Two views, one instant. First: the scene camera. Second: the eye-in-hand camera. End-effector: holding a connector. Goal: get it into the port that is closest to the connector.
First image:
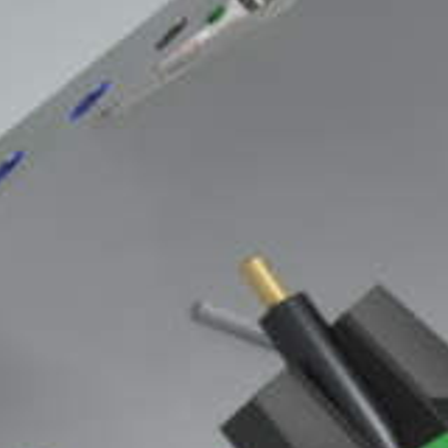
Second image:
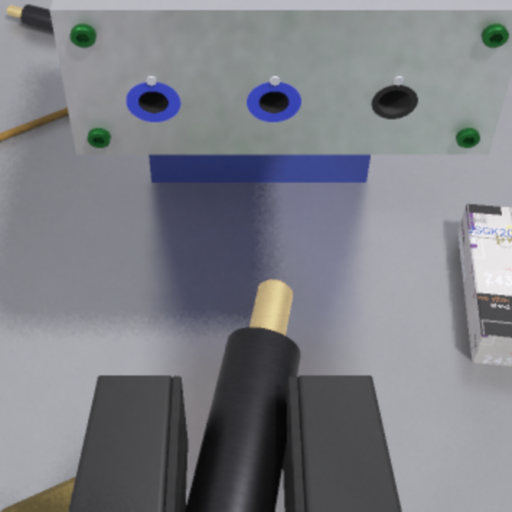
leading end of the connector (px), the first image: (248, 260)
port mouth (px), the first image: (89, 100)
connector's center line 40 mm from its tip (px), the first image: (371, 436)
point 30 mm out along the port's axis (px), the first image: (196, 205)
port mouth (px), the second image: (274, 102)
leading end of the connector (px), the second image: (276, 287)
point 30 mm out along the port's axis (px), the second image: (280, 219)
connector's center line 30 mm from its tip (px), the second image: (236, 479)
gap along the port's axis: 45.0 mm
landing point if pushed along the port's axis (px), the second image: (267, 96)
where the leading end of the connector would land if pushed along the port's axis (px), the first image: (86, 100)
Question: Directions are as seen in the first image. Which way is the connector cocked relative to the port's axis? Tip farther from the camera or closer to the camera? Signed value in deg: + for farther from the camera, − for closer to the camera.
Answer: 6
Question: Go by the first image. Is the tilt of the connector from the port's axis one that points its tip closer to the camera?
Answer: no
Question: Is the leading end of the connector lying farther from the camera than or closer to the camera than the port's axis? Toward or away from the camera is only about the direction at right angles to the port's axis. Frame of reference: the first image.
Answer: closer
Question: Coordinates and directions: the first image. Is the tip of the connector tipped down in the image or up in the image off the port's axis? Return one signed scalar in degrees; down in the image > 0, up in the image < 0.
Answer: -11
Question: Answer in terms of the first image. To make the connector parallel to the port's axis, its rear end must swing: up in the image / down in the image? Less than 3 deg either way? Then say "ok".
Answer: up
